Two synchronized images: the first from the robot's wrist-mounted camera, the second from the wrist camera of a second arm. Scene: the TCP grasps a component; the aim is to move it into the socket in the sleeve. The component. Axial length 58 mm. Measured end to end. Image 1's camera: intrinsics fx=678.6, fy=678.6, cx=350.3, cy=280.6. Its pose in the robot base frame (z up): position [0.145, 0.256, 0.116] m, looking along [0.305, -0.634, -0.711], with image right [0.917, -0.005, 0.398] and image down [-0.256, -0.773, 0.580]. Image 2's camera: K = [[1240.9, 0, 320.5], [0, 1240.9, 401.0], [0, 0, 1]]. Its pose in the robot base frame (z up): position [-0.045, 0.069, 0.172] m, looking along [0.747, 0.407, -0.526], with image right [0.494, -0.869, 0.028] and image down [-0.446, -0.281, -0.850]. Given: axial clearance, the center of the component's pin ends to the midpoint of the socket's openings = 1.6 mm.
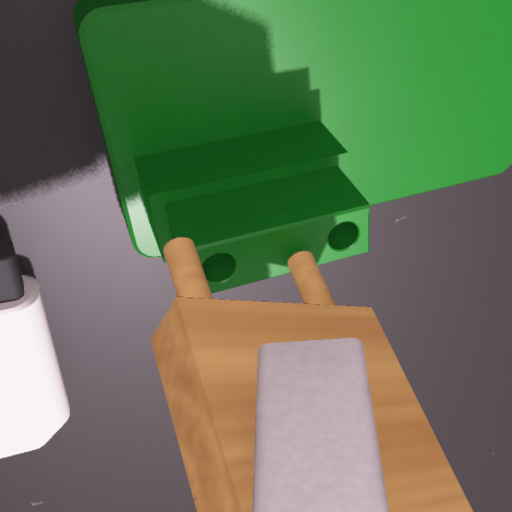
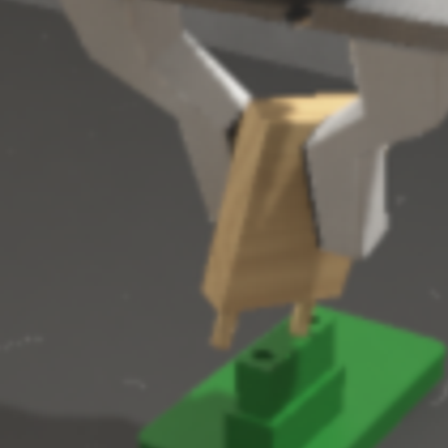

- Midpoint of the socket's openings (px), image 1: [283, 252]
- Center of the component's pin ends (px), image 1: [242, 251]
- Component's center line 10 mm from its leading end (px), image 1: [263, 305]
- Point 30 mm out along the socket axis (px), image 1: [365, 388]
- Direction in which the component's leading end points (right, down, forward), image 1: [-0.37, -0.76, 0.53]
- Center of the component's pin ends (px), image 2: [259, 338]
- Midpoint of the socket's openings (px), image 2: [287, 336]
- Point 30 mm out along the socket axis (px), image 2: [289, 213]
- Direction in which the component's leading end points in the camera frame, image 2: [-0.25, 0.74, 0.62]
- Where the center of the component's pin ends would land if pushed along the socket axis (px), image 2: [259, 344]
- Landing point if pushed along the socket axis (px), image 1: [239, 245]
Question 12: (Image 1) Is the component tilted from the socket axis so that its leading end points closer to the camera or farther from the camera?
Closer
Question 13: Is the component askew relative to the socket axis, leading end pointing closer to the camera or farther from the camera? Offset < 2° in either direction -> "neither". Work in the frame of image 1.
Closer
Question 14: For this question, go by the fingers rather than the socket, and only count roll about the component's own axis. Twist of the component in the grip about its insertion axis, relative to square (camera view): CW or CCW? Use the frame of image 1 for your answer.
CW
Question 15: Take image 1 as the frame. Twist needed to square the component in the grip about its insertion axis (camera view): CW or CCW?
CCW
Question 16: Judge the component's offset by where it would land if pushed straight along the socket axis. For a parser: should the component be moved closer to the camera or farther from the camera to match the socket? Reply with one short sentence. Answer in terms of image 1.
It should be moved farther from the camera.
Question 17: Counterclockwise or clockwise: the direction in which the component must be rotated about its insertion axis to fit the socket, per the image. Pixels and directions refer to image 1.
counterclockwise
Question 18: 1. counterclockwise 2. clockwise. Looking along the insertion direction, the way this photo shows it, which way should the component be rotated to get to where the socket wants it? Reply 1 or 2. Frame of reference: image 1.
1
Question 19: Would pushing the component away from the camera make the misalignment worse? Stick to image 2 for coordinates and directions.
No
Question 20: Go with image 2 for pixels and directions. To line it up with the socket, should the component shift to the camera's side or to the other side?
the other side
